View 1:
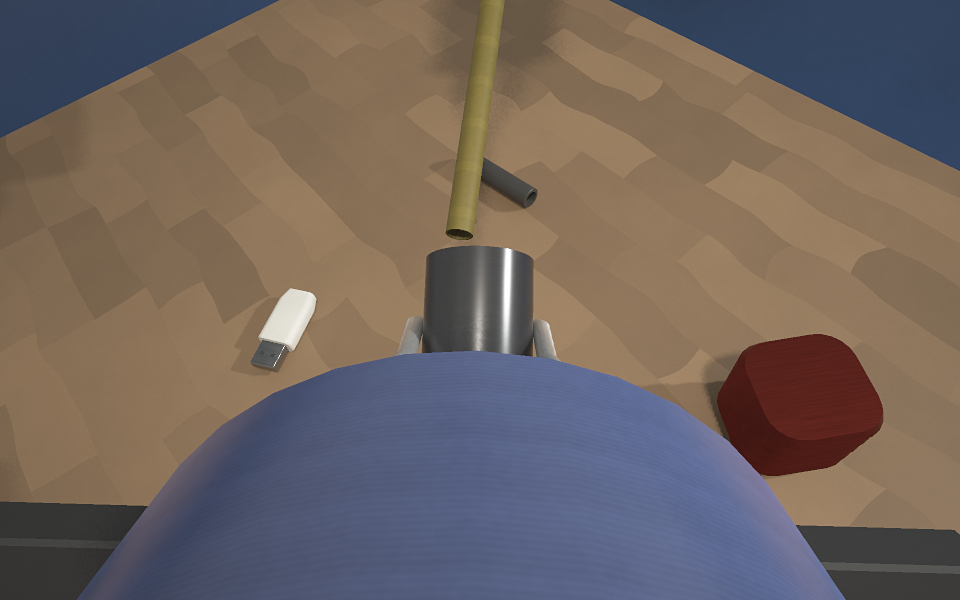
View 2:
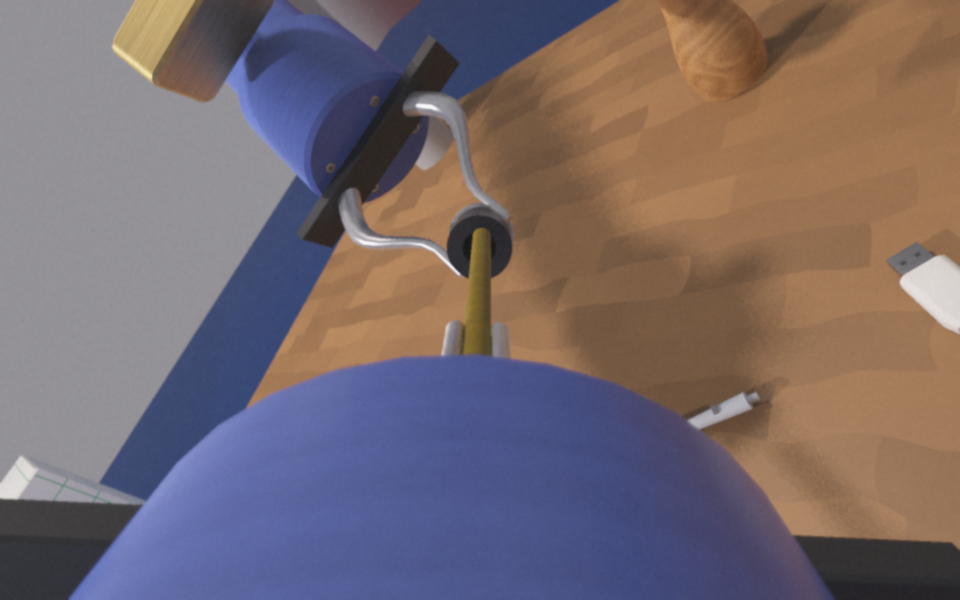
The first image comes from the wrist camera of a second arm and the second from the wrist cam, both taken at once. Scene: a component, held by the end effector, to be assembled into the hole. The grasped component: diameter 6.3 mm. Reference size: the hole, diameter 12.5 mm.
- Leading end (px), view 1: [459, 234]
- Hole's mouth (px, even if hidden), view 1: [479, 261]
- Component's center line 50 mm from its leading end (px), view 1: [485, 49]
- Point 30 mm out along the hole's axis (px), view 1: [483, 139]
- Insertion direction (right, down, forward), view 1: [-0.03, 0.98, -0.20]
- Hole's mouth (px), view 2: [479, 248]
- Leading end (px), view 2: [481, 236]
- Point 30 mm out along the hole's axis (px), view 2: [477, 263]
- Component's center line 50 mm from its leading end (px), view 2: [479, 283]
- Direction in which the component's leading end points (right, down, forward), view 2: [0.02, -0.37, 0.93]
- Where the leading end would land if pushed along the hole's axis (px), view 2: [482, 234]
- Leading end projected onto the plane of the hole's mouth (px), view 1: [458, 258]

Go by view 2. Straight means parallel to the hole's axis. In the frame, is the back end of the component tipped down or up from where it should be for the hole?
down

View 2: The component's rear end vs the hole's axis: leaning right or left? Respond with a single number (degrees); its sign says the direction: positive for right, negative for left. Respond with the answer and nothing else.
0

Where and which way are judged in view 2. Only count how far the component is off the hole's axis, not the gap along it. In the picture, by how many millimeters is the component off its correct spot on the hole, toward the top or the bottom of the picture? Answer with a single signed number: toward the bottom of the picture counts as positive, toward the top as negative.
-5.3 mm

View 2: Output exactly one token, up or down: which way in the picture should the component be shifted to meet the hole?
down

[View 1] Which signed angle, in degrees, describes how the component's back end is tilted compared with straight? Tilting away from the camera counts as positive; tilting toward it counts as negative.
+4°

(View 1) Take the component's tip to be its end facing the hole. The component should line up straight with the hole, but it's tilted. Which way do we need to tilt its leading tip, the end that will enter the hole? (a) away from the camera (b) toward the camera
a

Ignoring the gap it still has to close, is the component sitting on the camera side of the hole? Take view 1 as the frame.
Yes

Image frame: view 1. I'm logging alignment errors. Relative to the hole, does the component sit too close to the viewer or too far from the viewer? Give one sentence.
It sits too close to the viewer.
